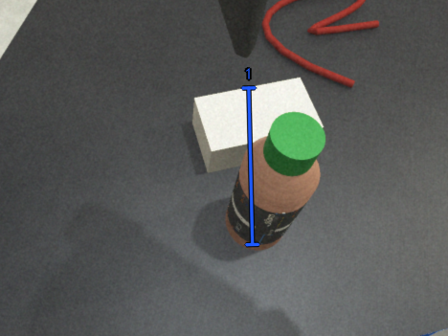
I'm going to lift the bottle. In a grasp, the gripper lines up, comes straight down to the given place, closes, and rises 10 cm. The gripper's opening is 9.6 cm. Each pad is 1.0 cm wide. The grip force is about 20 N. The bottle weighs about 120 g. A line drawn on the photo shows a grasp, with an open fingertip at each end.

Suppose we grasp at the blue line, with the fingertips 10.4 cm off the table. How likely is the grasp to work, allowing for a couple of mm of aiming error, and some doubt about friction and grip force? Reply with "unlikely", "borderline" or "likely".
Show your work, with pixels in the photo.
Open fingertips: [252, 244] and [248, 88]
Way in: clear.
The fingers overlap it by 0.1 cm from their tips.
They only catch its edge, so the first finger pushes it aside.
Answer: unlikely
